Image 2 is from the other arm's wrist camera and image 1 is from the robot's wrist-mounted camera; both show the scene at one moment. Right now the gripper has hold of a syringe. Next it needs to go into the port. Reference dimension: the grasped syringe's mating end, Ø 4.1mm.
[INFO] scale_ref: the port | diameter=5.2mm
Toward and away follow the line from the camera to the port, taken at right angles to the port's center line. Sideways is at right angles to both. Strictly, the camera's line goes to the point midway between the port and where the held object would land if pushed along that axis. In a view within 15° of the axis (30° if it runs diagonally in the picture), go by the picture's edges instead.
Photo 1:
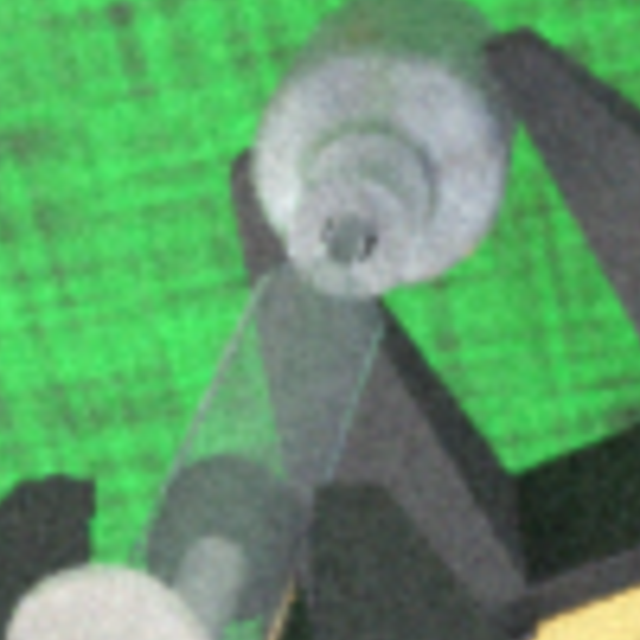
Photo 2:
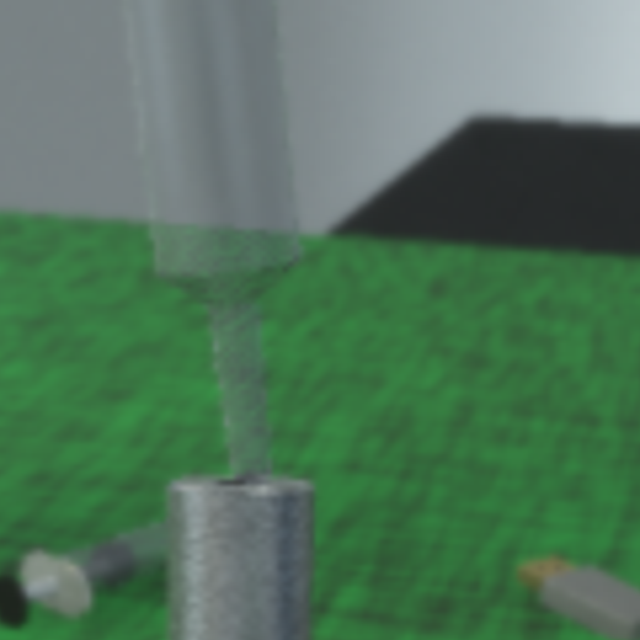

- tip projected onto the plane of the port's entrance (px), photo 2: (252, 480)
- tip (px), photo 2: (252, 475)
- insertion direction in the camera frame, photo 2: [-0.01, 0.98, 0.18]
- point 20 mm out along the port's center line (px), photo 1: (317, 315)
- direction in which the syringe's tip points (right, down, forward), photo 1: [0.22, -0.41, 0.88]
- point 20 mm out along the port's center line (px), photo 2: (243, 233)

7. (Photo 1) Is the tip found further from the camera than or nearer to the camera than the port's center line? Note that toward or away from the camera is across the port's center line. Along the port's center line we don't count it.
nearer
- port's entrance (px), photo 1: (348, 239)
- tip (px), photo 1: (351, 227)
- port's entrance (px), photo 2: (241, 481)
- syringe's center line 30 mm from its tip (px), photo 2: (211, 100)
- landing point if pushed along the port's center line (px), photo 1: (351, 225)

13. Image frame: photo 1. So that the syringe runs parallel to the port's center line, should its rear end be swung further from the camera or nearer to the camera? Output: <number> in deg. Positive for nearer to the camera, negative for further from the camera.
+9.1

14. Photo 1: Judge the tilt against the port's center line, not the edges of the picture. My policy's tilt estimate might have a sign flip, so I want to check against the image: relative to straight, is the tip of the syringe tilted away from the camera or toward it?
The tip is tilted toward the camera.

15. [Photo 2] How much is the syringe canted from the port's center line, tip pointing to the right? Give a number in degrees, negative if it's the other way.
+6.7

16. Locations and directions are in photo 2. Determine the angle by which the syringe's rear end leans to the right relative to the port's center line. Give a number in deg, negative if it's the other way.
-6.7

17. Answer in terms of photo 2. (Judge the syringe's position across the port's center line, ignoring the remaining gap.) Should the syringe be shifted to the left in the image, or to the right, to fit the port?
It should be shifted to the left.

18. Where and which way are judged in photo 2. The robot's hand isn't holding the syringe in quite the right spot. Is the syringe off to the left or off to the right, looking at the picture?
It's off to the right.
